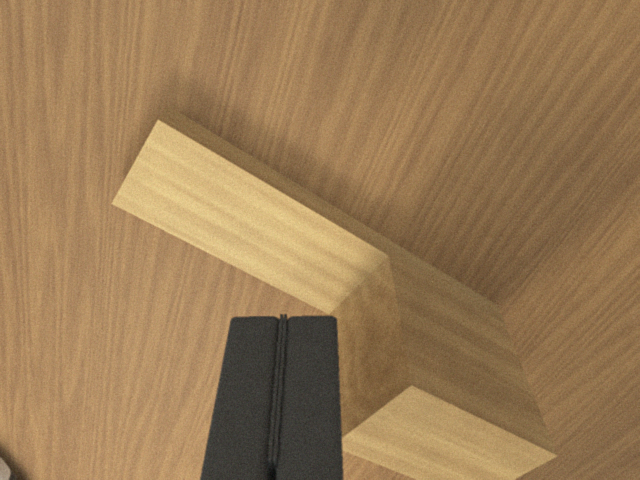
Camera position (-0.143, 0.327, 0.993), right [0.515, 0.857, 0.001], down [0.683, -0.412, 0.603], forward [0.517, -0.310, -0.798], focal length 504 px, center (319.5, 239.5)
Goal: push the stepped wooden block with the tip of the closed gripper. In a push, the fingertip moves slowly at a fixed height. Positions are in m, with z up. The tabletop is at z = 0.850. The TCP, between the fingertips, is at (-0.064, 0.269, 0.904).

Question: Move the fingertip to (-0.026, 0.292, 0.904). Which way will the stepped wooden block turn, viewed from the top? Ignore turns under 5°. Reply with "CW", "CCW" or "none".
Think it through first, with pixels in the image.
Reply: The push goes from (285, 333) to (425, 383).
In the image, it goes mostly right.
The center of mass is at (395, 337). Projected to the push's height, it's at (406, 408).
The push's line passes above the center of mass.
Pushing right, above the center of mass, turns it clockwise.
Answer: CW
